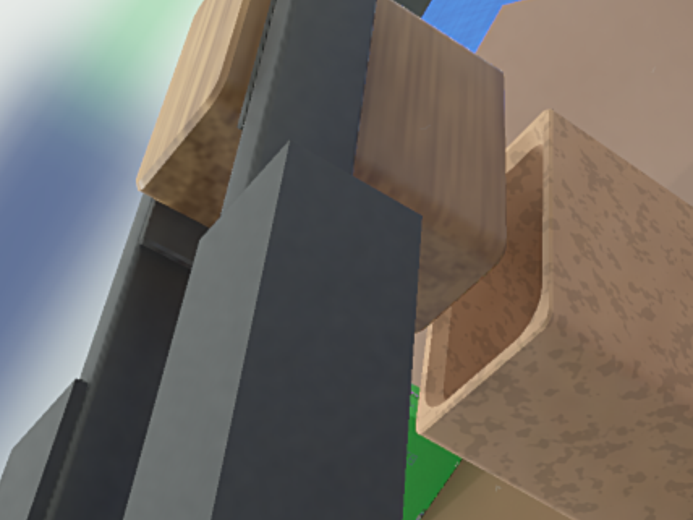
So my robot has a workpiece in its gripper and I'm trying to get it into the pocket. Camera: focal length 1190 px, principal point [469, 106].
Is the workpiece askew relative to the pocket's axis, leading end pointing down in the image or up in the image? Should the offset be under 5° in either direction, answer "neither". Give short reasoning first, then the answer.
Leading end at [462, 196]
30 mm back along its center line: [286, 92]
If it were straight, that would be at [288, 84]
The difference has a component of 8.2 px down in the image
At about 7.4 px/mm, that's 8.2 / 7.4 = 1.1 mm
Its rear end leans asin(1.1 / 30) = 2° that way, so its leading end points up in the image
Answer: neither

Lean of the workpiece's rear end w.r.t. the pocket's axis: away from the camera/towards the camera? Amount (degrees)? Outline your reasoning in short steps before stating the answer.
If it were straight, the workpiece would be seen about 70° from end-on
It's seen about 66° from end-on
Its rear end leans 70 - 66 = 4° towards the camera, so its leading end points away from the camera
Answer: 4° towards

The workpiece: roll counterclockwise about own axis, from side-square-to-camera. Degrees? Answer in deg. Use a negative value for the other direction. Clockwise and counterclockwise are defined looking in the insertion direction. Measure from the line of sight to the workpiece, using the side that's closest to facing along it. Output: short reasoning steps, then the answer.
Across its leading end, its midline runs from [421, 235] to [505, 154]
Square to the camera, that would run from [427, 256] to [497, 136]
So it's rolled about 36° clockwise
Answer: -36

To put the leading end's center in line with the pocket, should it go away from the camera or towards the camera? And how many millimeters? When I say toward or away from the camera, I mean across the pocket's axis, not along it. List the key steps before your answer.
Leading end at [462, 196], pocket at [487, 257]
Gap along the axis ≈ 10.5 mm
Pushed straight in, it lands at [518, 232]
Its miss has a component of 13.6 px towards the camera
Scale that way ≈ 2.61 px/mm
Offset = 13.6 / 2.61 = 5.2 mm
Answer: 5.2 mm away

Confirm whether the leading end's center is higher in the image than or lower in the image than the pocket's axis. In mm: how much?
5.7 mm higher

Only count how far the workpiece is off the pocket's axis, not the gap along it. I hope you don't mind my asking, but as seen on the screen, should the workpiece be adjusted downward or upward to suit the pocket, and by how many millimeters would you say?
Downward, 5.7 mm

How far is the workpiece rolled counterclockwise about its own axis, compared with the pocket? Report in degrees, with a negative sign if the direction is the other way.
-1
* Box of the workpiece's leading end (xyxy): [414, 70, 507, 338]
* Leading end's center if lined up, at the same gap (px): [431, 222]
